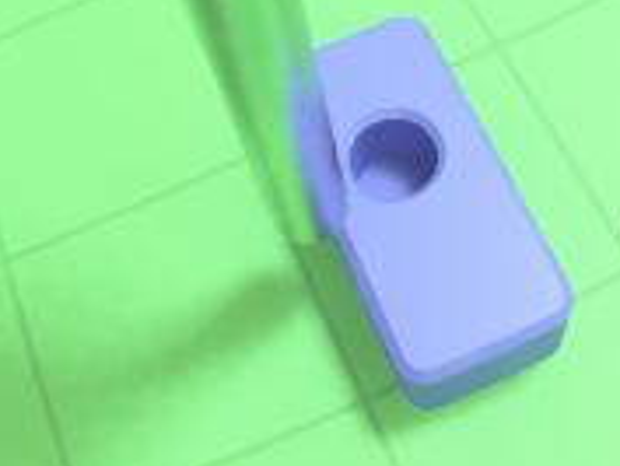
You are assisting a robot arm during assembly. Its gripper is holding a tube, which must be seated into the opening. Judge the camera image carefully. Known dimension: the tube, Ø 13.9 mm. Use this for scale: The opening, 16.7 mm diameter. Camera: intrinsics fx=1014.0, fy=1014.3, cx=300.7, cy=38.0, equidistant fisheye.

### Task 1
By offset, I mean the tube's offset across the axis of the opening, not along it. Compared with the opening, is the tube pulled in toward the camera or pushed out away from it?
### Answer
Pulled in
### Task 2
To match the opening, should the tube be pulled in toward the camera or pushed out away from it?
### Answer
Pushed out
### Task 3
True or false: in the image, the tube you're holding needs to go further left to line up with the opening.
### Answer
False
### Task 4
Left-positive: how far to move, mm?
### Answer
-16.8 mm
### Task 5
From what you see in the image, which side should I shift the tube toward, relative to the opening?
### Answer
The right
